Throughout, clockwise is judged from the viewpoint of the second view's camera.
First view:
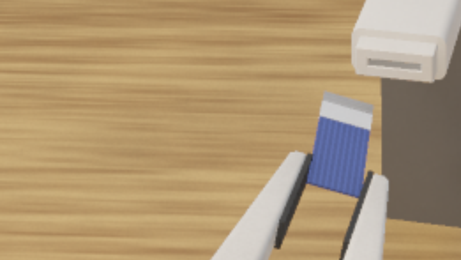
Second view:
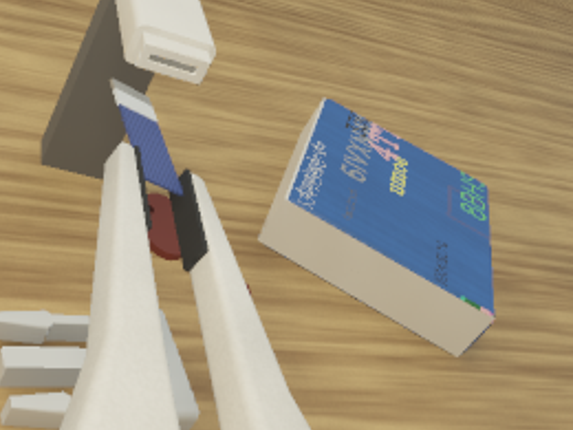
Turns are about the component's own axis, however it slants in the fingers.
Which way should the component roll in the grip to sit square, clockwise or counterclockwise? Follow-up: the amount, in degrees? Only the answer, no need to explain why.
5° counterclockwise
